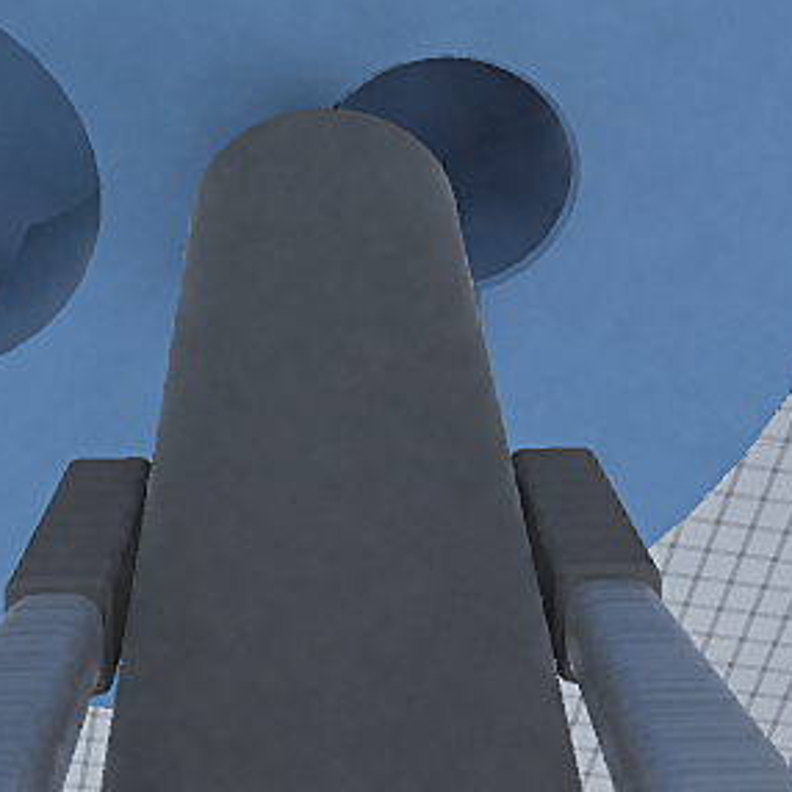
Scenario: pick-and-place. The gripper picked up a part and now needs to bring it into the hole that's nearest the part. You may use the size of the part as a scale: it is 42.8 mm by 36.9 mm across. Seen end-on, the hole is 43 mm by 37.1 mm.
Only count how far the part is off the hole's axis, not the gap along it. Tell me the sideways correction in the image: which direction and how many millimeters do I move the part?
Right, 17 mm
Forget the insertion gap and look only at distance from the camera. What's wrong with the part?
Too far from the camera.
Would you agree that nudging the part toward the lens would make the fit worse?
No
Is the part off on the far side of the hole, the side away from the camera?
Yes
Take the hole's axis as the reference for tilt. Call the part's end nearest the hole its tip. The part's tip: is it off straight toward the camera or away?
Toward, by 6°.
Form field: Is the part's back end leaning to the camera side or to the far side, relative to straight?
The back end leans 6° to the far side.
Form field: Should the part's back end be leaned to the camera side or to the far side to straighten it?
The back end should be leaned 6° to the camera side.
